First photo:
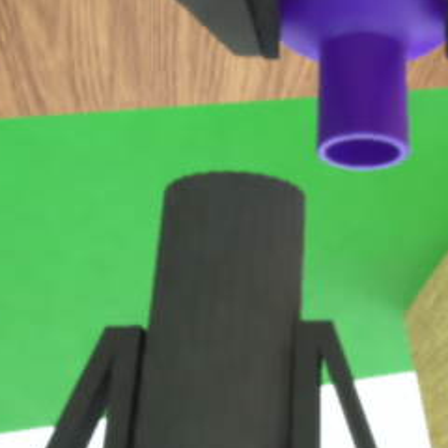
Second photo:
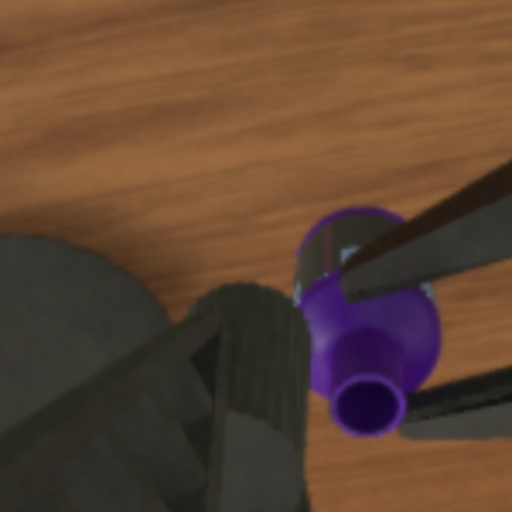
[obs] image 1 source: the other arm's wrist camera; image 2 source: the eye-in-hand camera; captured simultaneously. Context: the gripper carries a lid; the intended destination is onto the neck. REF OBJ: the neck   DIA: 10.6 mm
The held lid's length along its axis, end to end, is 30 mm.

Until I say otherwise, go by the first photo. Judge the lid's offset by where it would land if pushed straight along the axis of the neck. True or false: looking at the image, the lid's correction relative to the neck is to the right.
True

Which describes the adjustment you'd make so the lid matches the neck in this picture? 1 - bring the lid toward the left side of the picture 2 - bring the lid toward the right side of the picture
2

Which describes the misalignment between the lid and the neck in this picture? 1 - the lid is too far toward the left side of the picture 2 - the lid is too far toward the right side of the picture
1

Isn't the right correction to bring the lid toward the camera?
Yes
